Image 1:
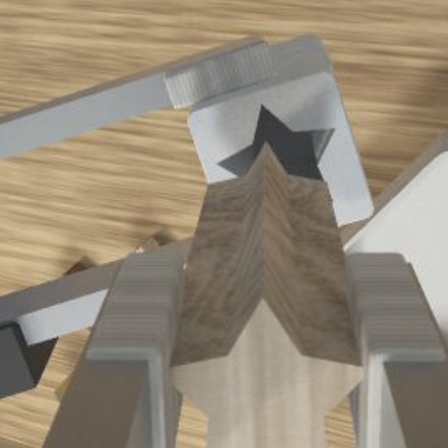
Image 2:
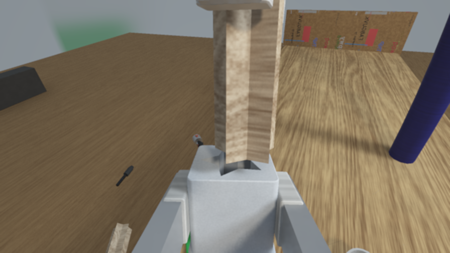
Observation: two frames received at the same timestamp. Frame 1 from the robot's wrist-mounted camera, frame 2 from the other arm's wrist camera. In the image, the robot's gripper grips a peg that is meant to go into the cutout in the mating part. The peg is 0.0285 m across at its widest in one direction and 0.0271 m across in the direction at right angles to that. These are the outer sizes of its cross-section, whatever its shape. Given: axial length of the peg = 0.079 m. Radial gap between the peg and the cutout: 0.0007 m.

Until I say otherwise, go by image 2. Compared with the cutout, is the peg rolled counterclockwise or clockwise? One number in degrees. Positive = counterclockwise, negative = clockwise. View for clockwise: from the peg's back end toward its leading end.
-16
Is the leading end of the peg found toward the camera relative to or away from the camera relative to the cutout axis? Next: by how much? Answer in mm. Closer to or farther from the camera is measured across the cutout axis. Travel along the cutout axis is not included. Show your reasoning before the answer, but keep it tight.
Image 2: leading end at (244, 151), cutout at (232, 160)
Image 1: leading end at (267, 201), cutout at (281, 164)
Let g be the gap along the axis, d the offset away from image 2's camera, and s the offset to the right in image 2
s ≈ 5.8 mm
In image 2 it looks 4.0 mm out along the axis: 0.89 g + 0.45 d - 0.01 s = 4.0
In image 1 it looks -3.7 mm across the axis (right is positive): 0.98 d + 0.22 s = -3.7
Solving: g = 7.1 mm, d = -5.1 mm
So: 5.1 mm toward
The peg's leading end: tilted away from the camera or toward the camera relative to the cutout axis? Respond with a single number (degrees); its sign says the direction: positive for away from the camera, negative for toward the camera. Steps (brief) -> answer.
If it were straight, the peg would be seen about 66° from end-on
It's seen about 66° from end-on
Its back end leans 66 - 66 = 0°
So: 0
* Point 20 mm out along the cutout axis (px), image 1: (282, 191)
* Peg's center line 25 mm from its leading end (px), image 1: (267, 242)
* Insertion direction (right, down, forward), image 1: [0.04, -0.19, 0.98]
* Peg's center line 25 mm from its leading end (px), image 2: (246, 98)
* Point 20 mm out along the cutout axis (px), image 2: (233, 121)
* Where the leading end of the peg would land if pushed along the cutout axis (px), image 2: (244, 165)
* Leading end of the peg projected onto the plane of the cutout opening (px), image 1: (267, 191)
